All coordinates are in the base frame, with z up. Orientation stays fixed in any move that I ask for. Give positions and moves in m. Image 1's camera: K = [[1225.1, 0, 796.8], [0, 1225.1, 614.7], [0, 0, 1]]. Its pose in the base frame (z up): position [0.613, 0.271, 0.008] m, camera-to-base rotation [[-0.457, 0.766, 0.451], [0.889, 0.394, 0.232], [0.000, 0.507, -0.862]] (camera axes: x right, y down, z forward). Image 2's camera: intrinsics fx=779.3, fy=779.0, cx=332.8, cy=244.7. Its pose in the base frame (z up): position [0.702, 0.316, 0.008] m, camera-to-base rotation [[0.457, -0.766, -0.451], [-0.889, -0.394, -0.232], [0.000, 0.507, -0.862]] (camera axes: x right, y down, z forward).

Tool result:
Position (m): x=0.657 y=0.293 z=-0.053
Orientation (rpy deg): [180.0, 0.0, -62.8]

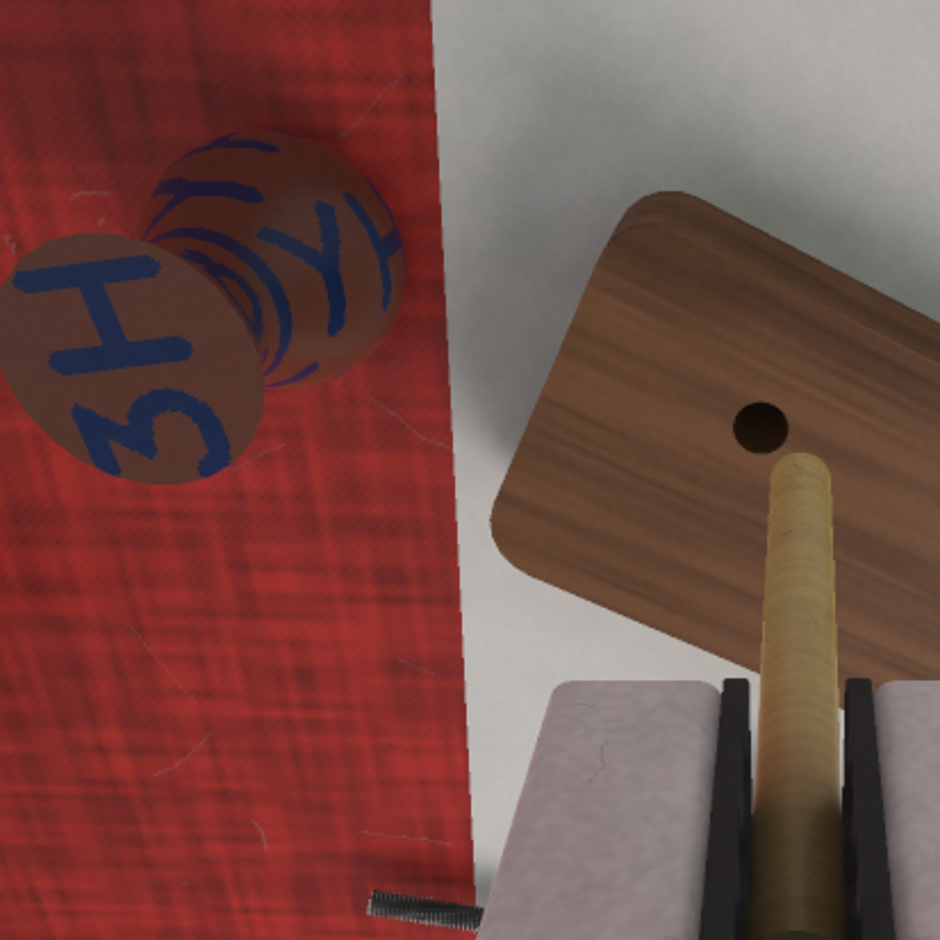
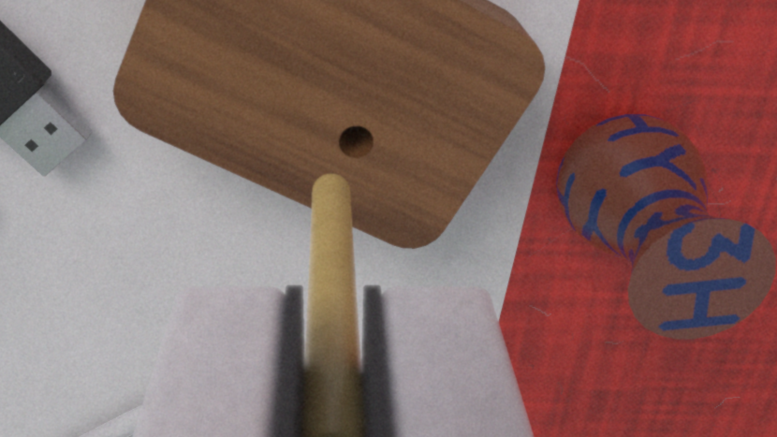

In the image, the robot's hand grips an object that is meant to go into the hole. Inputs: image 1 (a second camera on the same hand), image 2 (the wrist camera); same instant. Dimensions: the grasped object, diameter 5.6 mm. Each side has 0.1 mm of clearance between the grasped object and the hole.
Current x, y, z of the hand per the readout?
x=0.657 y=0.293 z=-0.053
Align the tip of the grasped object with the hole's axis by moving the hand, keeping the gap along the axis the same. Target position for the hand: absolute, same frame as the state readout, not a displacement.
x=0.660 y=0.290 z=-0.053
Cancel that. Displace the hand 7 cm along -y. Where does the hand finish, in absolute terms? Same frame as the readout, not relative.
x=0.657 y=0.223 z=-0.053
